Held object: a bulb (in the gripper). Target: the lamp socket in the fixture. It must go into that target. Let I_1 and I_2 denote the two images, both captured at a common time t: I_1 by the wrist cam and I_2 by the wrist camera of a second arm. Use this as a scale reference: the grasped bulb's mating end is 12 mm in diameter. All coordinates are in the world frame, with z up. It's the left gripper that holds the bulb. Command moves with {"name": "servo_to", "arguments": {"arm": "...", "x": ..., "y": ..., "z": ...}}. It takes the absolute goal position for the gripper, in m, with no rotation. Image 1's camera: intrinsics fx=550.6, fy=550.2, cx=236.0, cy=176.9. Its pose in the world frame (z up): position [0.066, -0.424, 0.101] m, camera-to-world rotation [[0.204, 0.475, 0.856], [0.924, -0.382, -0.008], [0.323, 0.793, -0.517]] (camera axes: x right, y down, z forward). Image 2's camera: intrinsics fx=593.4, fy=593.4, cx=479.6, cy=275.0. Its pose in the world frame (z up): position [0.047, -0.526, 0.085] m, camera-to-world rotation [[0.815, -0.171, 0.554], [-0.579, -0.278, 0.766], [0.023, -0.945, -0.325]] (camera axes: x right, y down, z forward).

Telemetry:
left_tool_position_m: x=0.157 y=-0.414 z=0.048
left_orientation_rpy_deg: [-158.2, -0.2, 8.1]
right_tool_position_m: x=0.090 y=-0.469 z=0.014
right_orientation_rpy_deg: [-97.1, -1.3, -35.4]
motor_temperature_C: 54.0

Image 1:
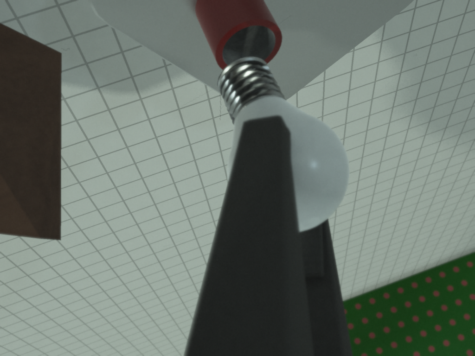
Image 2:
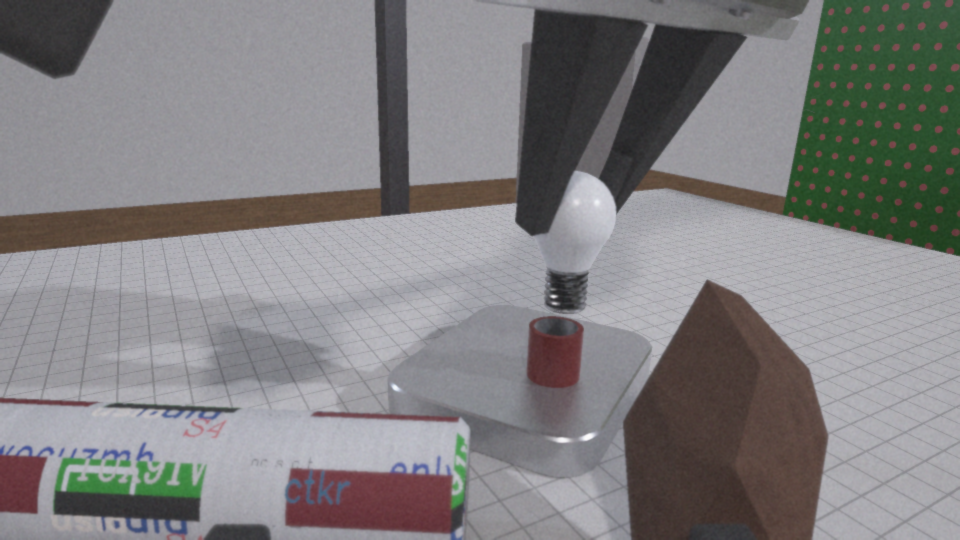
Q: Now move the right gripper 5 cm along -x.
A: {"name": "servo_to", "arguments": {"arm": "right", "x": 0.040, "y": -0.469, "z": 0.014}}
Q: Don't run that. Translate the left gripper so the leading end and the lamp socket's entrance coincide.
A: {"name": "servo_to", "arguments": {"arm": "left", "x": 0.158, "y": -0.410, "z": 0.040}}
